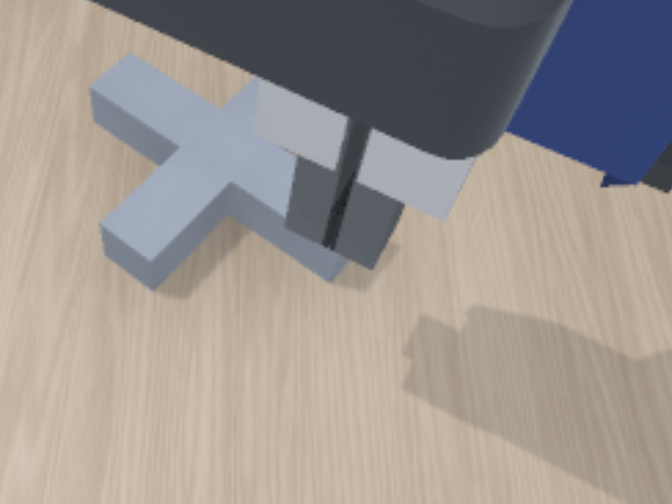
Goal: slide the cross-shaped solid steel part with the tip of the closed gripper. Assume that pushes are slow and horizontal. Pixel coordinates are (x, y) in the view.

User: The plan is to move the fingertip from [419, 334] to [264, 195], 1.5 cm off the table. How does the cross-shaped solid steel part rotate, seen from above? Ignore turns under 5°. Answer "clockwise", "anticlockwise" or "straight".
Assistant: straight
